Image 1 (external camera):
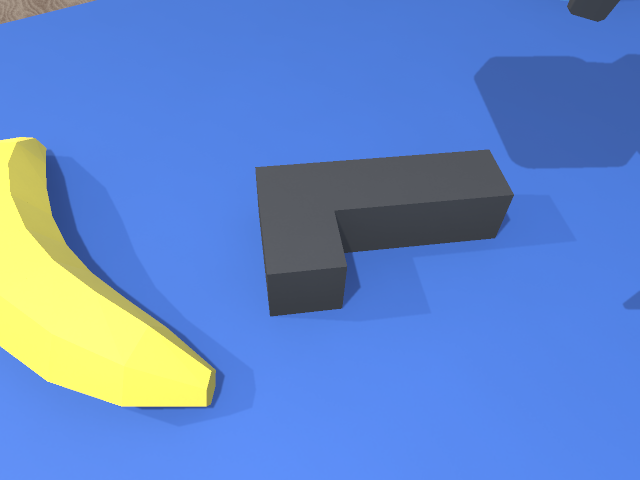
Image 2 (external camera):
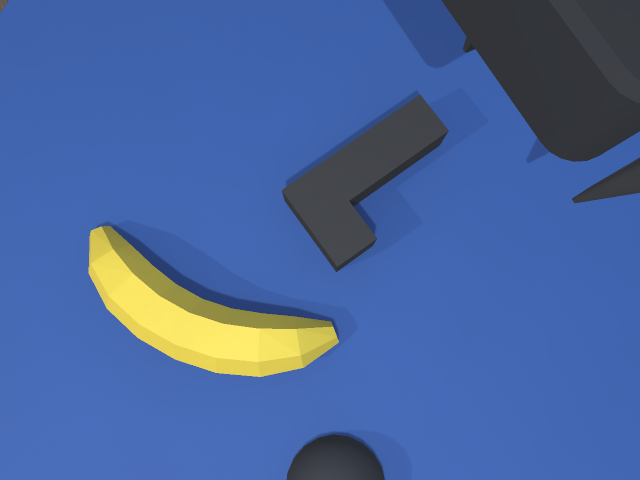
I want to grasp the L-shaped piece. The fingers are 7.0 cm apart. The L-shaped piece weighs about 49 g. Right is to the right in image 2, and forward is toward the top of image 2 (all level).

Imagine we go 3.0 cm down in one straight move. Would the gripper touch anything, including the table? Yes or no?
No
